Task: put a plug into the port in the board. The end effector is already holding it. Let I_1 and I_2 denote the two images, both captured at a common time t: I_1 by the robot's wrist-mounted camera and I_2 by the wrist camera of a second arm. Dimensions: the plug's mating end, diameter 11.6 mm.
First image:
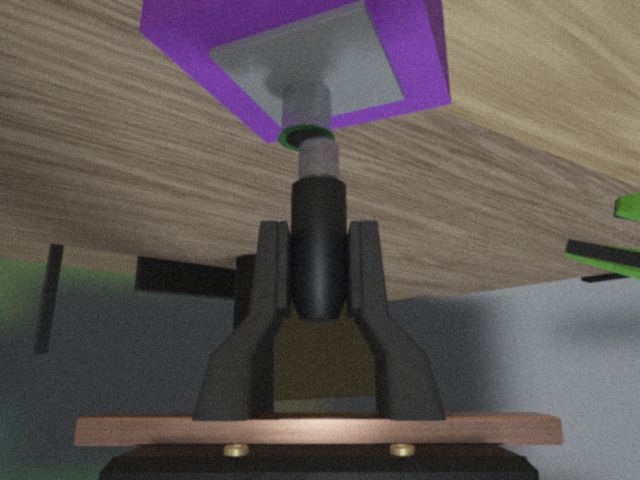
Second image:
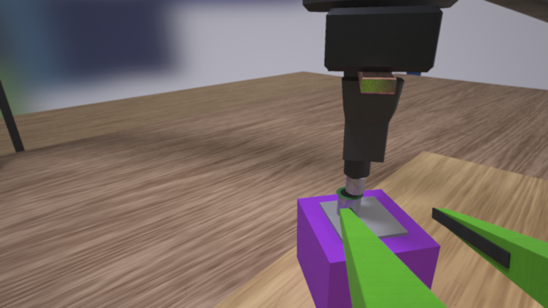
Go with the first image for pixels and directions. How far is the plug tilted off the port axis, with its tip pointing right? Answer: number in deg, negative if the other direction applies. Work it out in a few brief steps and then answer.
Tip at (318, 142)
50 mm back along its center line: (318, 316)
If it were straight, that would be at (319, 316)
The difference has a component of 0.1 px left
At about 3.84 px/mm, that's 0.1 / 3.84 = 0.0 mm
Its tail end leans asin(0.0 / 50) = 0° that way
=> 0
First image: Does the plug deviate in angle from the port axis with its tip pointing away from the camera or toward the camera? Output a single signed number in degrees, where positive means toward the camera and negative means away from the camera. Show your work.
If it were straight, the plug would be seen about 62° from end-on
It's seen about 62° from end-on
Its tail end leans 62 - 62 = 0°
=> 0
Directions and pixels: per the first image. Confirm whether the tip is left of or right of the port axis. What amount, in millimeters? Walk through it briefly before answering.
Tip at (318, 142), port at (306, 139)
Gap along the axis ≈ 2.5 mm
Pushed straight in, it lands at (318, 134)
Its miss has a component of 12.3 px right
Scale that way ≈ 3.4 px/mm
Offset = 12.3 / 3.4 = 3.6 mm
=> 3.6 mm right
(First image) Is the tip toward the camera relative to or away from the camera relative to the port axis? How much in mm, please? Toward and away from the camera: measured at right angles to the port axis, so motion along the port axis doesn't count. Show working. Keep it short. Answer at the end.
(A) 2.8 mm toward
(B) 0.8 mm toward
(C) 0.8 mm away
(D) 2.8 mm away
The first image: tip at (318, 142), port at (306, 139)
The second image: tip at (354, 192), port at (349, 192)
Let g be the gap along the axis, d the offset away from the first image's camera, and s the offset to the right in the first image
s ≈ 3.6 mm
In the first image it looks 0.8 mm out along the axis: 0.88 g + 0.47 d - 0.01 s = 0.8
In the second image it looks 2.9 mm across the axis (right is positive): -1.0 d + 0.02 s = 2.9
Solving: g = 2.5 mm, d = -2.8 mm
=> A
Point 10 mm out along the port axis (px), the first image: (306, 170)
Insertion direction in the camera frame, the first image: [0.00, -0.96, 0.27]
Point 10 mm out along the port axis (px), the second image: (350, 179)
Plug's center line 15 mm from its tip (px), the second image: (356, 171)
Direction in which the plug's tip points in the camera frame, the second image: [0.02, 0.92, 0.38]
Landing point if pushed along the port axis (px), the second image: (354, 196)
